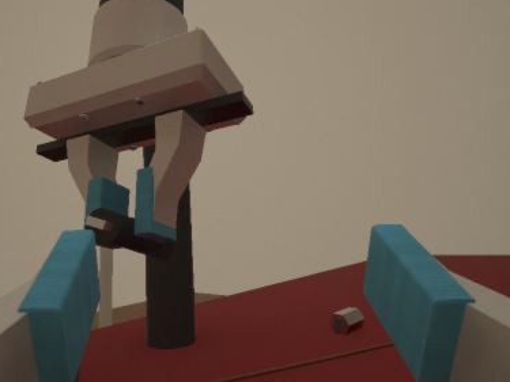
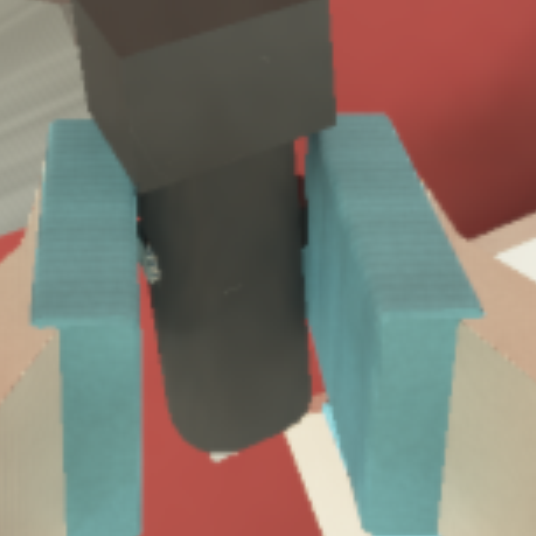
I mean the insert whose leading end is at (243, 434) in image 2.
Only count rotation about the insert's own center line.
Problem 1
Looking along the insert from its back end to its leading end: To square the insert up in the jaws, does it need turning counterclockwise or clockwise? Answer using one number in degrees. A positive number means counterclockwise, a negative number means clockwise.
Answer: -19
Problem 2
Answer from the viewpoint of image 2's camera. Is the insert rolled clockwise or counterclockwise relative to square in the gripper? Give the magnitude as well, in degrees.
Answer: 19 deg counterclockwise
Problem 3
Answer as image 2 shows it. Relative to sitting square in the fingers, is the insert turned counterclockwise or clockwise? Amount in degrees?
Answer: 19 deg counterclockwise
